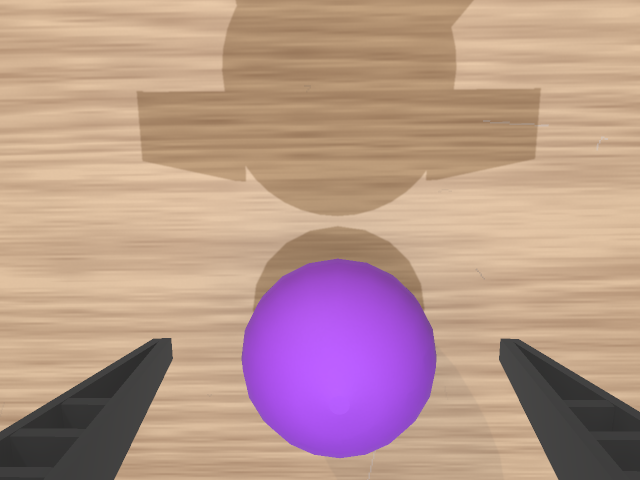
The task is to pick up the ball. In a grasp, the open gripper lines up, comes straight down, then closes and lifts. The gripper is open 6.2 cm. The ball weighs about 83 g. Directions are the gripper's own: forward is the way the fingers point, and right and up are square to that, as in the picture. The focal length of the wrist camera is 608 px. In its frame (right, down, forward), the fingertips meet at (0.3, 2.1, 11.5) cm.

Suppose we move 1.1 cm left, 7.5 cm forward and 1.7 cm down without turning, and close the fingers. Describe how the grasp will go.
A finger hits the ball on the way in.

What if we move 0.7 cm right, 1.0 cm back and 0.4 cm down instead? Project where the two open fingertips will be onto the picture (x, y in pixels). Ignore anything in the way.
(200, 394) and (554, 395)

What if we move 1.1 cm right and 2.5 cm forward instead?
(247, 302) and (519, 302)

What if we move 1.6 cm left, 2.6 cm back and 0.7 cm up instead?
(11, 378) and (436, 380)

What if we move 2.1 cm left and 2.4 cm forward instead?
(108, 303) and (378, 303)

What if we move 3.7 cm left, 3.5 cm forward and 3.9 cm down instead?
(78, 426) and (312, 427)

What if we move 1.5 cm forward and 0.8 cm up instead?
(188, 280) and (482, 280)

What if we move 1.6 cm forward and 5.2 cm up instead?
(175, 65) and (495, 62)

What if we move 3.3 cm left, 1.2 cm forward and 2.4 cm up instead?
(14, 214) and (324, 213)
